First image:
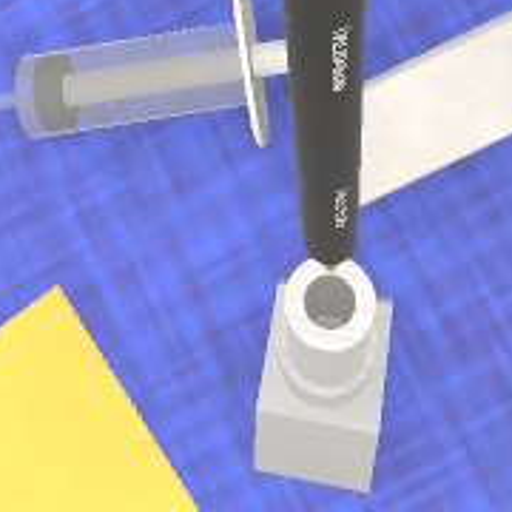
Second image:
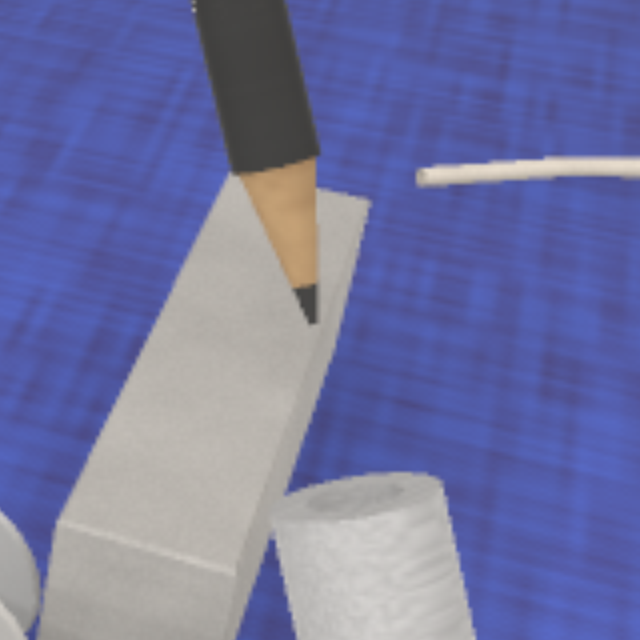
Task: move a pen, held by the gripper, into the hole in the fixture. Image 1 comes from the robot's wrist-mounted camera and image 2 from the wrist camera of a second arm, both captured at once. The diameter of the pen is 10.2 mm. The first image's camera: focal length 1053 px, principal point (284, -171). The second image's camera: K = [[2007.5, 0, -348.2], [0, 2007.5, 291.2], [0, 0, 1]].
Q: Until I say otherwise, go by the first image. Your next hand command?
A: It's lined up and straight, so slide it straight in.
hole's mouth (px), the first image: (329, 301)
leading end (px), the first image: (331, 269)
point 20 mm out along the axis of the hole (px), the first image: (331, 272)
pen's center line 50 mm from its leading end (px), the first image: (328, 172)
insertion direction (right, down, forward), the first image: [0.02, 0.64, 0.77]
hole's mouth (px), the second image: (354, 497)
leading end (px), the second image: (314, 323)
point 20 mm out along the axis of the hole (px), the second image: (318, 331)
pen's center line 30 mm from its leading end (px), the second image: (254, 72)
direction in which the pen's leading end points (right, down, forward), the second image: [0.26, 0.96, 0.10]
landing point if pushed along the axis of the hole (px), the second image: (352, 497)
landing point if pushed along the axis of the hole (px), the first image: (329, 300)
